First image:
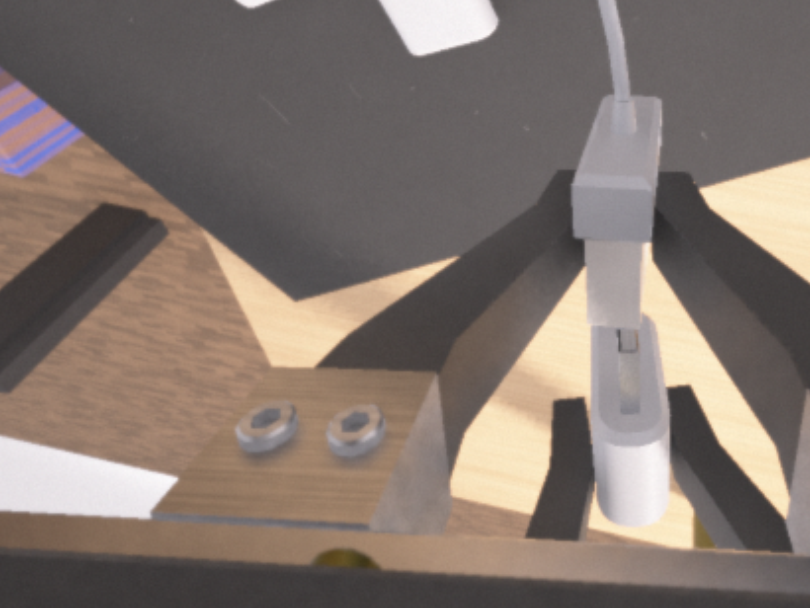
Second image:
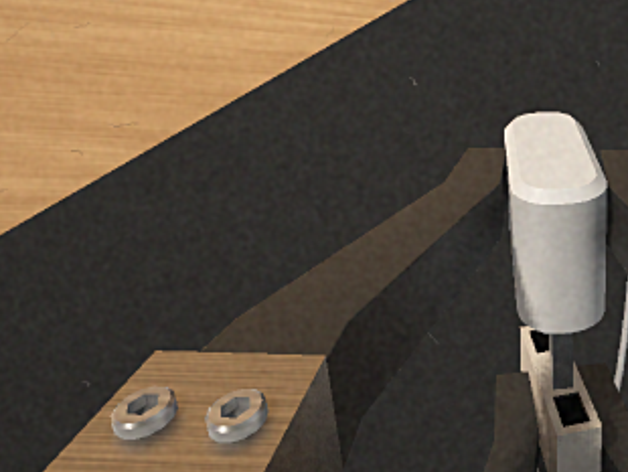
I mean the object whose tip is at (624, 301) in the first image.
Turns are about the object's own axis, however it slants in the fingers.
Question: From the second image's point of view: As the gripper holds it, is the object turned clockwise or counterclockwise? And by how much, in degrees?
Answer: Counterclockwise, 7 degrees
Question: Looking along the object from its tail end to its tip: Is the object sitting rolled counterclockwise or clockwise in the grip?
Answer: Counterclockwise
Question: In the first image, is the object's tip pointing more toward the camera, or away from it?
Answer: Toward
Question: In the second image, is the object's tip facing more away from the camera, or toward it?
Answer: Away
